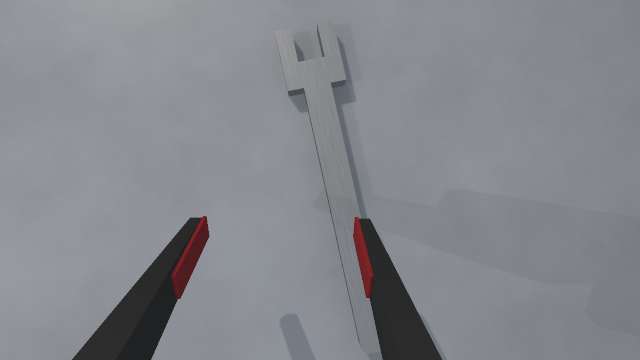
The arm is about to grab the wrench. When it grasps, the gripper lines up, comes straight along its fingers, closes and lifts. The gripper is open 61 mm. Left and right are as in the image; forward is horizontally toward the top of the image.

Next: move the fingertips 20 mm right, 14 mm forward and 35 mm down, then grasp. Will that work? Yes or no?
Yes
